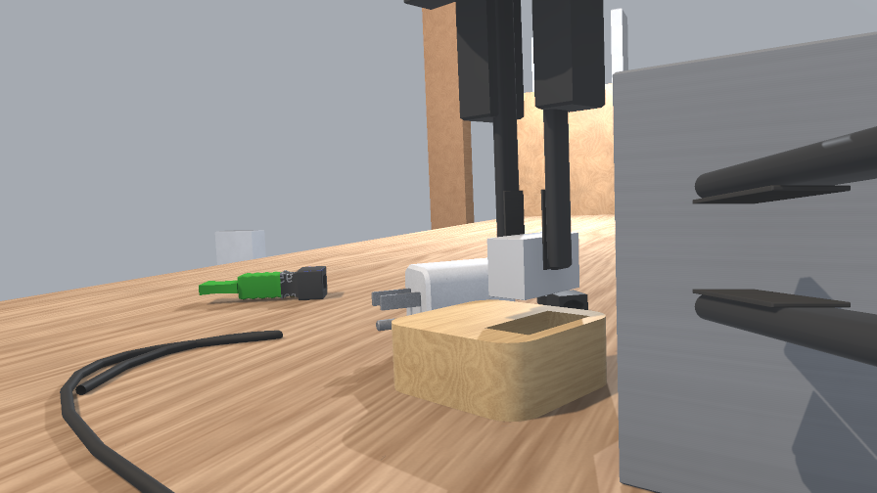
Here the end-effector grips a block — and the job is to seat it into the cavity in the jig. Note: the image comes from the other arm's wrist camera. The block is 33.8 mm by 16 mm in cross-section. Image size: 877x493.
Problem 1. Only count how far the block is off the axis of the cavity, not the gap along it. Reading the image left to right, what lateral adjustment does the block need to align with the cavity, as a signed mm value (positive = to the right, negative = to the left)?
+1.0 mm
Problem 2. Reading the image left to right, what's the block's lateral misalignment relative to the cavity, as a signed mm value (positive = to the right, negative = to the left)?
-1.0 mm
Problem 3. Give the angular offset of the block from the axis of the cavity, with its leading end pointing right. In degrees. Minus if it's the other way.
0
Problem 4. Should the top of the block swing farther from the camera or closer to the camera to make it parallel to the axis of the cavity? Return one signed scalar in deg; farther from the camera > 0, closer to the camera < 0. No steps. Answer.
0
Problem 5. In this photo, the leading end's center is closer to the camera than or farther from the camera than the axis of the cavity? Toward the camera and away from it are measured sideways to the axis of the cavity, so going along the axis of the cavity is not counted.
farther
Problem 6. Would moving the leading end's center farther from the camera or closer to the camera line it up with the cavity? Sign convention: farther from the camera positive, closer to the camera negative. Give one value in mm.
-13.5
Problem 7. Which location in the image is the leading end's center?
(535, 291)
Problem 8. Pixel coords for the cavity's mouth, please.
(539, 321)
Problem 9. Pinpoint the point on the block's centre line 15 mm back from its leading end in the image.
(534, 251)
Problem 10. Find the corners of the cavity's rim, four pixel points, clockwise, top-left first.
(484, 327), (547, 310), (590, 316), (528, 335)
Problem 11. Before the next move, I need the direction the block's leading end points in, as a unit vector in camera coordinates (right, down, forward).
[0.04, 1.00, 0.08]
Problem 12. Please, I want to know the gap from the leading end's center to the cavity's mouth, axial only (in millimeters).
8.4
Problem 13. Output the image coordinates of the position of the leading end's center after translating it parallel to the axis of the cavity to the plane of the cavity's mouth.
(536, 314)
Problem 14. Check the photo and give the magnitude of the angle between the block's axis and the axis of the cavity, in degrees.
0
